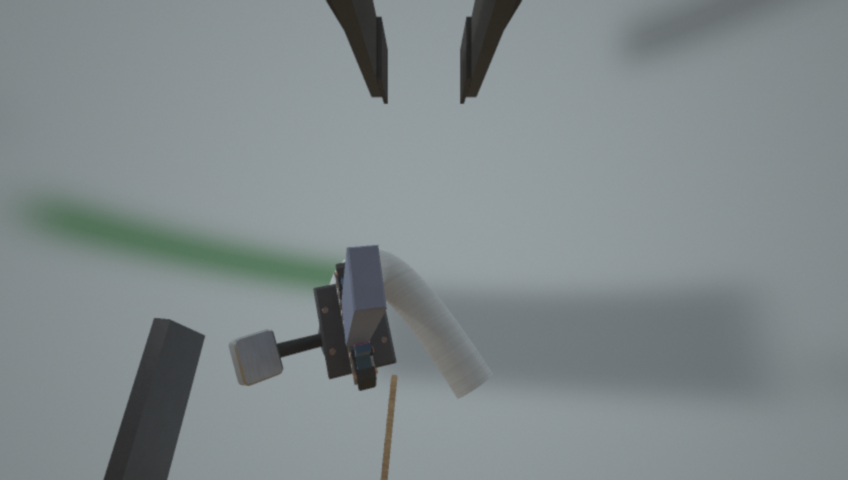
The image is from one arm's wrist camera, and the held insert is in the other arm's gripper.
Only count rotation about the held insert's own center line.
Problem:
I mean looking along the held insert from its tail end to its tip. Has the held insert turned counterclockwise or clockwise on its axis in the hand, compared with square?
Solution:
Counterclockwise

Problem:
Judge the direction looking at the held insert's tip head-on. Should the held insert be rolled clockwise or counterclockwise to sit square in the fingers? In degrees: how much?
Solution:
Counterclockwise, 5 degrees

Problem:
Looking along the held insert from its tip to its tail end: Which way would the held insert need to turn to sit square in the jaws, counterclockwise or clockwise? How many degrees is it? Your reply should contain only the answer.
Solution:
Counterclockwise, 5 degrees

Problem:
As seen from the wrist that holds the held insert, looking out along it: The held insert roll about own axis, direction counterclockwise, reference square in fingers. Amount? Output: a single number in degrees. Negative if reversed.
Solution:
5
